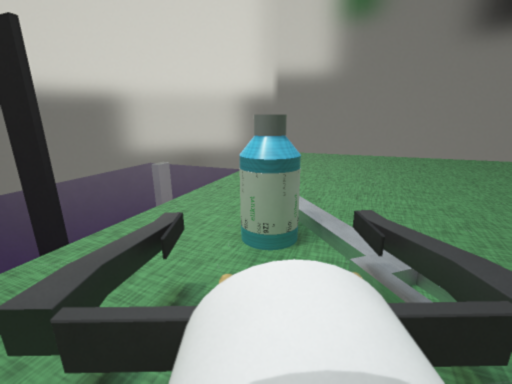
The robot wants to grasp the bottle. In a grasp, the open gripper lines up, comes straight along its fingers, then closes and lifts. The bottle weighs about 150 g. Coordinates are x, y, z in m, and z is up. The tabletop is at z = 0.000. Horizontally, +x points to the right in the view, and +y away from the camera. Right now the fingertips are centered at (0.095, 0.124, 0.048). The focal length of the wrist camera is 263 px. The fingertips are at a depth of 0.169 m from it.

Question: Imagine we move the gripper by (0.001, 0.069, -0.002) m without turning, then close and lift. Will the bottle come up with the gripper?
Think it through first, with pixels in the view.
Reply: Open fingertips: (206, 193) and (327, 192)
Their height above the table: 0.046 m
Way in: clear.
The fingers overlap it by 0.022 m from their tips.
Width at the pads: 0.051 m
Once gripped, the pads press on it about 15° from head-on.
Weight: about 150 g
Center of mass: (269, 189)
The pads can hold that.
Answer: Yes.
